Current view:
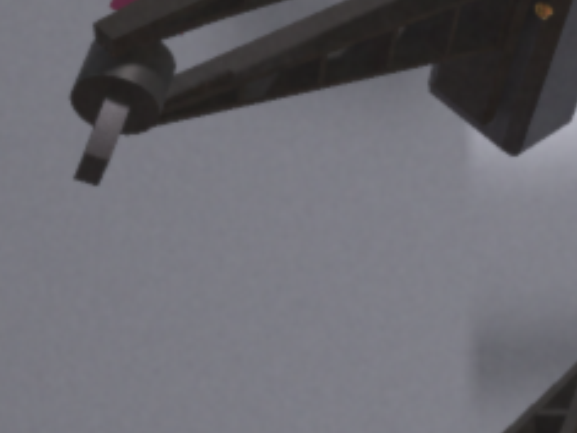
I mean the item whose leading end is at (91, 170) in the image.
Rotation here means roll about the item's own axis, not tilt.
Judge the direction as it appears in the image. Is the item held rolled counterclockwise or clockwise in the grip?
Clockwise
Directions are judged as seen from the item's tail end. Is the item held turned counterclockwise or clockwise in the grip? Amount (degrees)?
Counterclockwise, 16°
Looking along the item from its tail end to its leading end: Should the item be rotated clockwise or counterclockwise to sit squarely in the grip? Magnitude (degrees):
Clockwise, 16°
